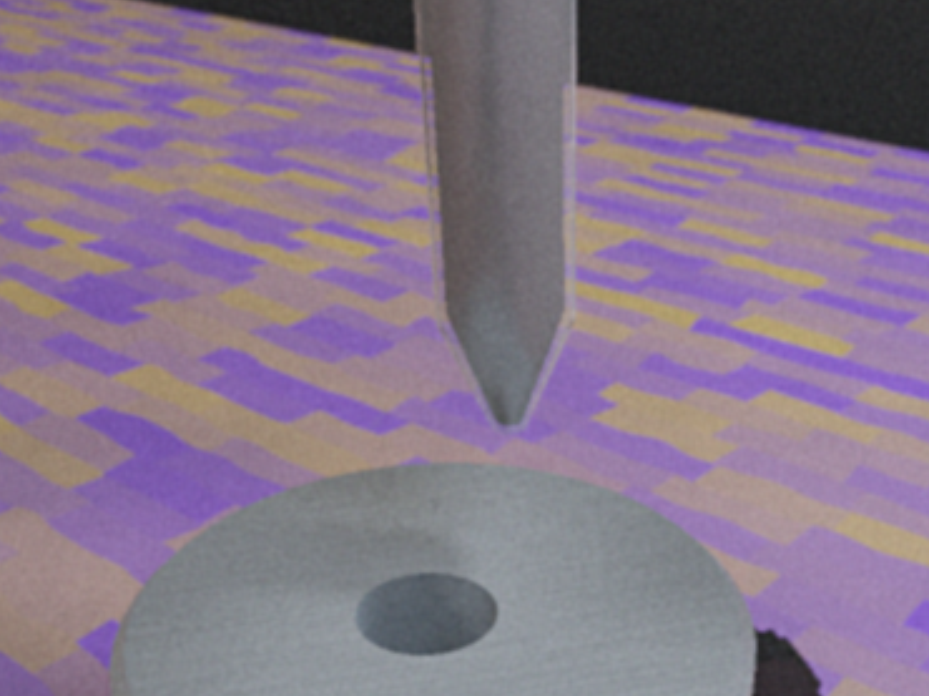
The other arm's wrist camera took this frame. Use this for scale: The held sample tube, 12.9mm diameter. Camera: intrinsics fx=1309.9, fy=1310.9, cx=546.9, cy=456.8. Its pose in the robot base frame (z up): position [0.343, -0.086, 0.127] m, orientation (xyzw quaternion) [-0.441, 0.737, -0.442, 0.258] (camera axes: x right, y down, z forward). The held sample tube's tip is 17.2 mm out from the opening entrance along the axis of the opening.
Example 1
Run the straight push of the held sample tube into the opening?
Not yet. Tilt the held sample tube's upper end 3° away from the viewer, pivoting on its bottom. Shift the held sample tube 8 mm to the left and 6 mm toward the viewer. Then slide it straight in.
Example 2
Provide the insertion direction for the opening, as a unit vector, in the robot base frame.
[0.00, 0.00, -1.00]
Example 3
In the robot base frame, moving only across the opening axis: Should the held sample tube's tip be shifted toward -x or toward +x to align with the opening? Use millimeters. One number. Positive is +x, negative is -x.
-2
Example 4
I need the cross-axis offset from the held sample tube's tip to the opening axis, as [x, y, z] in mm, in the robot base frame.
[-2.2, 10.3, 0.0]
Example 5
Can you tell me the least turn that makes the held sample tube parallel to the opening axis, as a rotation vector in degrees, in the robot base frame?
[2, 2, 0]
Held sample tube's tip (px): [509, 426]
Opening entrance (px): [426, 612]
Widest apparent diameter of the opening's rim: 143 px
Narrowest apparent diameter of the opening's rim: 82 px
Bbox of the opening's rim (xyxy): [354, 573, 497, 655]
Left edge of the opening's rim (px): [354, 614]
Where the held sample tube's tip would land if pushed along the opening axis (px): [509, 574]
